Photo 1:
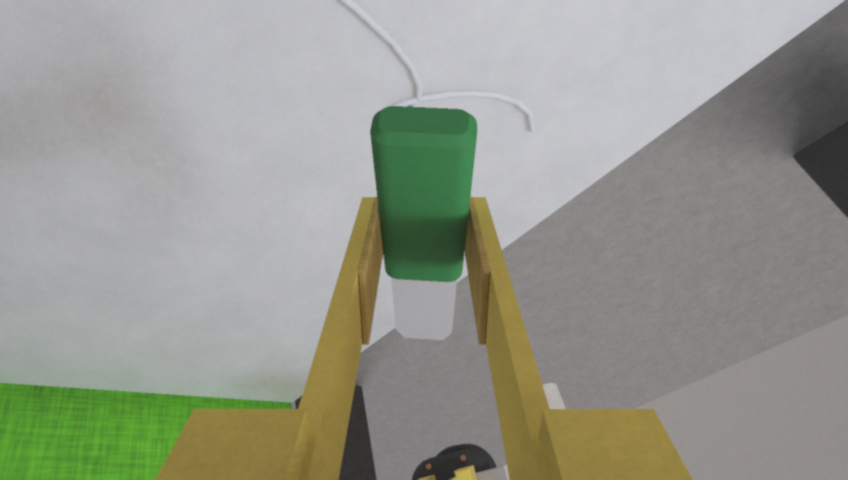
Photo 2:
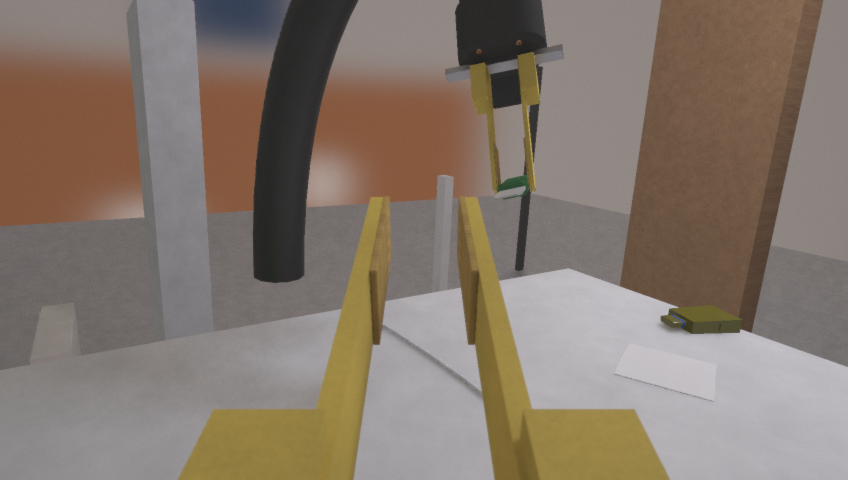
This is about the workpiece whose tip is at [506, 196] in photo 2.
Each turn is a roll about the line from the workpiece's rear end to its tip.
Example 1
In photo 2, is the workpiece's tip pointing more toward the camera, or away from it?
toward
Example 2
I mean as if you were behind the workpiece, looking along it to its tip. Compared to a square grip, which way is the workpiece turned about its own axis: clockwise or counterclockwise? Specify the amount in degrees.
clockwise, 4°
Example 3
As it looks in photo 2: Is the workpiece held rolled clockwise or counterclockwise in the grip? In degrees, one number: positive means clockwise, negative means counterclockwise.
-4
